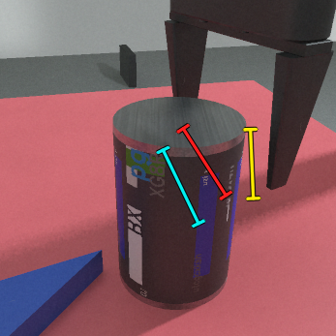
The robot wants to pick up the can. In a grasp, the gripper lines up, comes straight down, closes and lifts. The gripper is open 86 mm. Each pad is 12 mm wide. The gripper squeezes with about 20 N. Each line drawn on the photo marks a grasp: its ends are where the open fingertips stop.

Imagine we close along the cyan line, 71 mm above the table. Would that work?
Yes.
